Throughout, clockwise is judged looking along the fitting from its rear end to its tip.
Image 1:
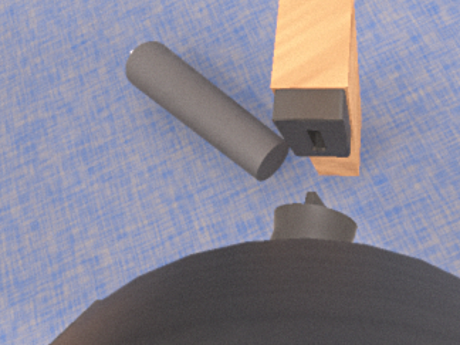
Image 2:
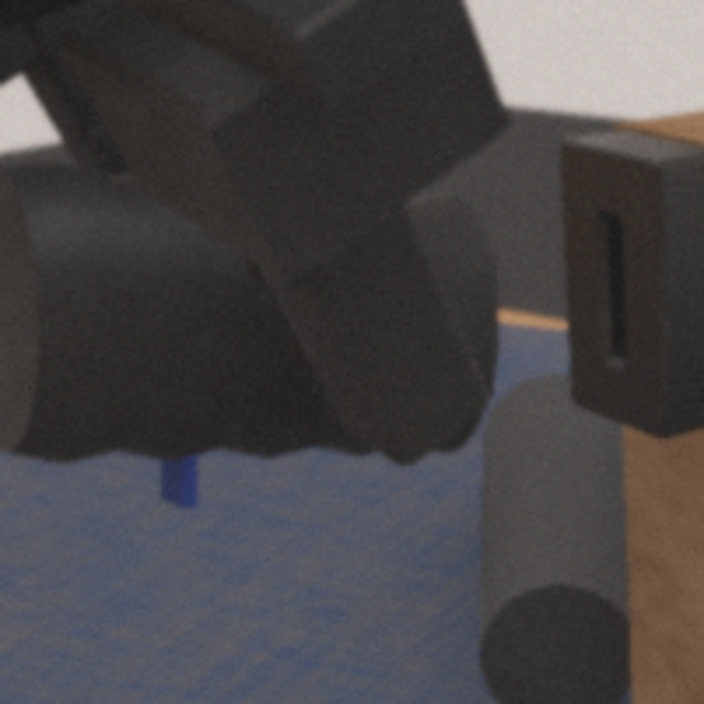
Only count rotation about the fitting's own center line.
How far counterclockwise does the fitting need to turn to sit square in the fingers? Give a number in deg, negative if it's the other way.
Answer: -18
